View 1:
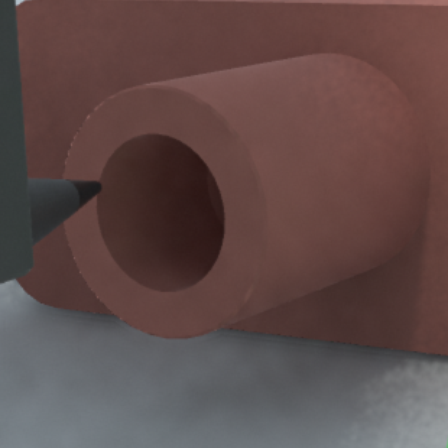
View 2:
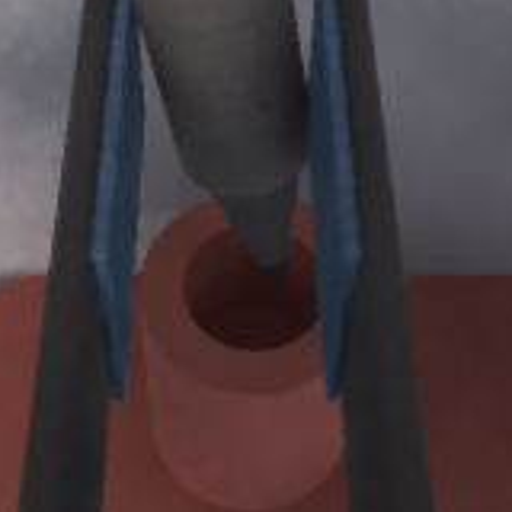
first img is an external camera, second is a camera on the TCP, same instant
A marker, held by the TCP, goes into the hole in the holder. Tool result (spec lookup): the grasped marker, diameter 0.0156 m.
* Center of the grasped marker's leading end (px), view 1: (96, 187)
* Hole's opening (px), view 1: (159, 213)
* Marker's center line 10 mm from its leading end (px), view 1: (51, 202)
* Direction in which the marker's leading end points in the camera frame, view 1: [0.31, -0.12, 0.94]
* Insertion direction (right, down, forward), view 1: [0.45, -0.11, 0.88]
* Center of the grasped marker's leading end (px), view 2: (276, 281)
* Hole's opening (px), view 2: (254, 285)
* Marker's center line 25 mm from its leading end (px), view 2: (251, 168)
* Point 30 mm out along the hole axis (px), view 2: (259, 155)
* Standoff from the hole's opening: 8.6 mm
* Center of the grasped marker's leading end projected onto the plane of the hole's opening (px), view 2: (274, 314)
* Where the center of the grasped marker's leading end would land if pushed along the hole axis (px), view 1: (141, 175)
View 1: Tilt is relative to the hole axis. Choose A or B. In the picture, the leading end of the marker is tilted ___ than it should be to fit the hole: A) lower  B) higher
B
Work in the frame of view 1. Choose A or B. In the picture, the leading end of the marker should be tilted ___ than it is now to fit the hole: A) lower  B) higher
A
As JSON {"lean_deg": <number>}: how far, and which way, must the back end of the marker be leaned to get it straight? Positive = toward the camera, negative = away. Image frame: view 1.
{"lean_deg": -8}
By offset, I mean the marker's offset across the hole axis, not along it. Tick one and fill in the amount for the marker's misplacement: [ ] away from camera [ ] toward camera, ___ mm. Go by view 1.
Away from camera, 1.4 mm
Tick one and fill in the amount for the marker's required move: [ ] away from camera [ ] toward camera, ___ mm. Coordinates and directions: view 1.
Toward camera, 1.4 mm
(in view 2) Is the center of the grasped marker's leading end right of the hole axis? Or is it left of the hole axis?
Right
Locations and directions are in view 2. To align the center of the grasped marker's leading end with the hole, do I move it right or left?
Left
